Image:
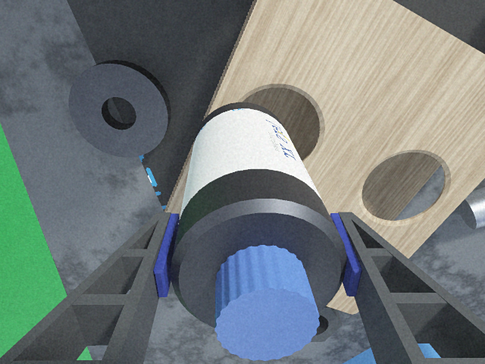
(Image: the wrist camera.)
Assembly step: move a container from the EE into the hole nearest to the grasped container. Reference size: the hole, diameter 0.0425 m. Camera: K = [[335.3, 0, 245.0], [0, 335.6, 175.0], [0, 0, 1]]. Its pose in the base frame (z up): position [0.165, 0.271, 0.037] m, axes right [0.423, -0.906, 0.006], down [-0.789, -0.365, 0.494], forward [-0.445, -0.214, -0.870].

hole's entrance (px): (275, 133)
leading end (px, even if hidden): (241, 146)
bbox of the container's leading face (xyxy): [199, 105, 282, 183]
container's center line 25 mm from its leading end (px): (244, 172)
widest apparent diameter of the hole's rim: 91 px
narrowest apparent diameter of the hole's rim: 84 px
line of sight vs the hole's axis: 23.1 degrees
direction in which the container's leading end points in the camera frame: [-0.07, -0.45, 0.89]
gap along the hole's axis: 13.7 mm
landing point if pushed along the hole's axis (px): (241, 134)

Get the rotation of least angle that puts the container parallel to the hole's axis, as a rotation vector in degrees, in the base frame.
[-2, -4, 0]

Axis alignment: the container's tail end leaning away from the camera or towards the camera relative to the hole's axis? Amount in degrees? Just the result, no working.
2.2 degrees towards

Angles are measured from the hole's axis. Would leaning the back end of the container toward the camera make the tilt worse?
Yes

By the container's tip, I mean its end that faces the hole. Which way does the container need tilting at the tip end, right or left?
Right

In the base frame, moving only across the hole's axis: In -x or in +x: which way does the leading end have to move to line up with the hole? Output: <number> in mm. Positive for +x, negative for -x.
7.1

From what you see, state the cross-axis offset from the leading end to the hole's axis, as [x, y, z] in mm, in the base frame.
[7.1, -14.1, 0.0]
